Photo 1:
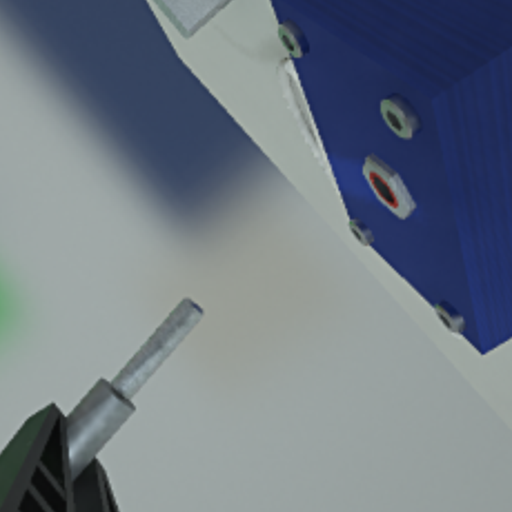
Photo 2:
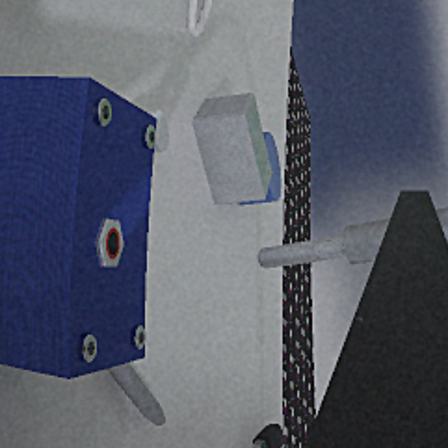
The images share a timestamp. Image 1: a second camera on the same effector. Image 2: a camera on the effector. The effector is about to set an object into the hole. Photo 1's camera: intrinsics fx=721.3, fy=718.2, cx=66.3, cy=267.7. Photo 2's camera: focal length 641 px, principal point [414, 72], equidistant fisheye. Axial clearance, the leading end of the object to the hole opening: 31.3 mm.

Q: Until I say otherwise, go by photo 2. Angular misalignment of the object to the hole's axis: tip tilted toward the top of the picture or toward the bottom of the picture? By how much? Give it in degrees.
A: Down, 10°
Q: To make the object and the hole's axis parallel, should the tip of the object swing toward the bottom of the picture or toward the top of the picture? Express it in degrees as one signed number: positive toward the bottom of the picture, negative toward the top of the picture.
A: -10
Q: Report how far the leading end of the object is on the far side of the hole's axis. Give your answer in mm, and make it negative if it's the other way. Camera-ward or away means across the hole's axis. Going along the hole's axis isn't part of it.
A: 0
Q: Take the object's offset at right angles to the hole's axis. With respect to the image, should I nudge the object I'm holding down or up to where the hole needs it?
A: up
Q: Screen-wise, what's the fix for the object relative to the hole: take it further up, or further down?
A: Take it further up on the screen.
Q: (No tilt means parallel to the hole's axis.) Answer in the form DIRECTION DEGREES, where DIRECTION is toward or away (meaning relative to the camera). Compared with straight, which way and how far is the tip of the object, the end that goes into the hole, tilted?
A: away 12
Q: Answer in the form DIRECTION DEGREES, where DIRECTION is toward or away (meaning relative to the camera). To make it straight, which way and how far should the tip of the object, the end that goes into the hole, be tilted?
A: toward 12
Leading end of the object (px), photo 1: [196, 304]
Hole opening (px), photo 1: [383, 189]
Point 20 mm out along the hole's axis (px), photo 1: [264, 266]
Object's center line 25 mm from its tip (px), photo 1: [88, 428]
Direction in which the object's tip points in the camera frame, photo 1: [0.64, -0.76, -0.08]
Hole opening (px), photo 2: [113, 243]
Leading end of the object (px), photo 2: [261, 258]
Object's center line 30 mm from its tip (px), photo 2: [414, 234]
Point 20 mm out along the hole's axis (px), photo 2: [204, 251]
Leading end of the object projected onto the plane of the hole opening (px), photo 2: [113, 247]
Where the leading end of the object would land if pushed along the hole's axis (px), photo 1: [380, 184]
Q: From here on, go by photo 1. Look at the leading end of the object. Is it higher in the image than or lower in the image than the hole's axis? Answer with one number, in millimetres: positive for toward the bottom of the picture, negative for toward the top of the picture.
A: -1
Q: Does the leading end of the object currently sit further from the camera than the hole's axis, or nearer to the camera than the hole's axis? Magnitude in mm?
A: 0 mm
